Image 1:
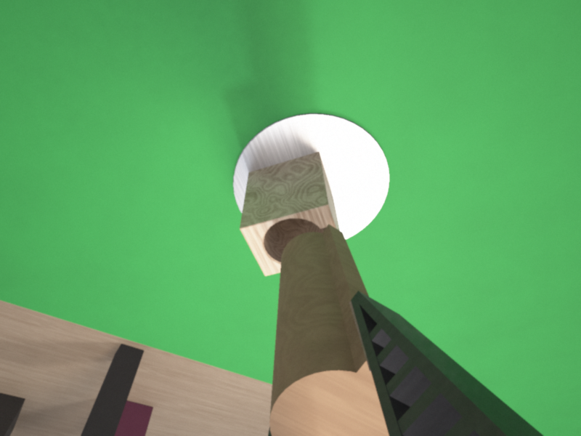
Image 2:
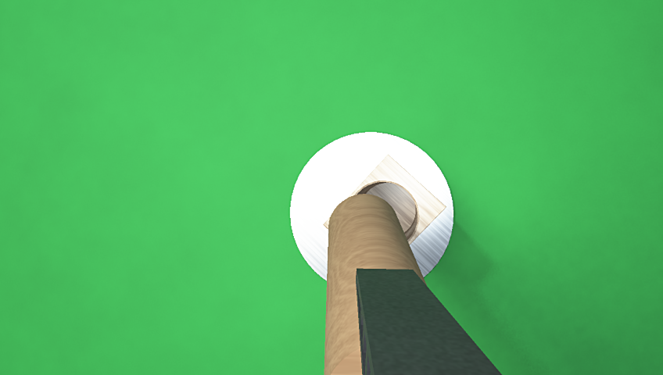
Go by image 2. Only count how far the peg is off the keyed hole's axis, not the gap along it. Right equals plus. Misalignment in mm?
-8 mm

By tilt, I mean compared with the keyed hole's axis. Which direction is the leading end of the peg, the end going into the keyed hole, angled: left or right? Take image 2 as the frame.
left

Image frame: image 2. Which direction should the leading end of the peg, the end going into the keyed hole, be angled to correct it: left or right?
right

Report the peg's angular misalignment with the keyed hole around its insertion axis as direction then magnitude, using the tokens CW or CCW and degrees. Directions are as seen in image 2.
CCW 40

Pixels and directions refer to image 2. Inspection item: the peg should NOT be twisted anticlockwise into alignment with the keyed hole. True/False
True

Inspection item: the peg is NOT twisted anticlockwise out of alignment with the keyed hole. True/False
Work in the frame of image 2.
False

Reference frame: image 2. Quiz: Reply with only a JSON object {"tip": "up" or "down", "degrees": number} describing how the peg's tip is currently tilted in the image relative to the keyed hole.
{"tip": "up", "degrees": 17}

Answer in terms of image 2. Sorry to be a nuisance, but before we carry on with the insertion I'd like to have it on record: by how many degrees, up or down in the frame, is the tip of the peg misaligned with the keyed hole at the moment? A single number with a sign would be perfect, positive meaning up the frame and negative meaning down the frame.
+17°

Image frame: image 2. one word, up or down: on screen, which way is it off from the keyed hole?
down

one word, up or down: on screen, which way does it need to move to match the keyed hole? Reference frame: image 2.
up

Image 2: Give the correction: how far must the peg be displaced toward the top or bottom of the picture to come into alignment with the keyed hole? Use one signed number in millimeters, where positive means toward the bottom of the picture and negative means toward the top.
-4 mm
